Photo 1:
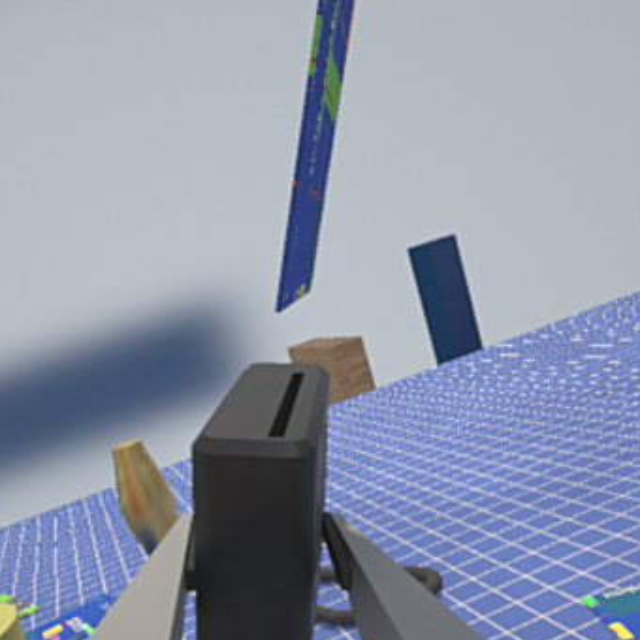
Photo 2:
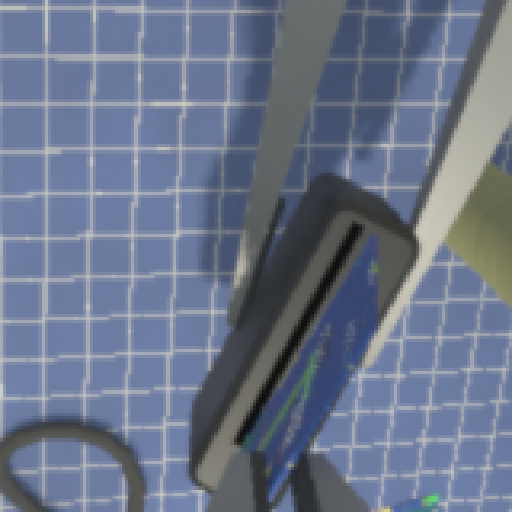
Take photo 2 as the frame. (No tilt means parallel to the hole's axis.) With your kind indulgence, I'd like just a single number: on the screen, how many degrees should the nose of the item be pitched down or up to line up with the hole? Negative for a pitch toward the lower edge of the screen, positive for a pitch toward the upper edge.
+2°
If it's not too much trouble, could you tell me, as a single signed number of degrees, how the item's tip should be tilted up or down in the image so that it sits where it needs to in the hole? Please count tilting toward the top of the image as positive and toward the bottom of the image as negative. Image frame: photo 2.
+2°
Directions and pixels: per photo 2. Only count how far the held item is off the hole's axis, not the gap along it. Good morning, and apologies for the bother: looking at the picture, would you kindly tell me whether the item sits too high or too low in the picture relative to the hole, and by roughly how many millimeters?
Too high, by 3.2 mm
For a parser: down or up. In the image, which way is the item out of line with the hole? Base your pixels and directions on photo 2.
up
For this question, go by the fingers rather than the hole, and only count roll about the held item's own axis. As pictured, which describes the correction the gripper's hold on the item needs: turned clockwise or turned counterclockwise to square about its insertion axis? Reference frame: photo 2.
It needs to be turned counterclockwise.
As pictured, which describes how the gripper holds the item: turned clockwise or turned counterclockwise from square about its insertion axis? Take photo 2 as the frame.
It's held turned clockwise from square.
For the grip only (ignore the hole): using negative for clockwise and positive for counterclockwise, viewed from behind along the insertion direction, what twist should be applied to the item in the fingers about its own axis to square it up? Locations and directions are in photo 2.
29°
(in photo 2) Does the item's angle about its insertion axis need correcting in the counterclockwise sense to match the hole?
Yes.
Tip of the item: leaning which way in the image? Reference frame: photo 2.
Right
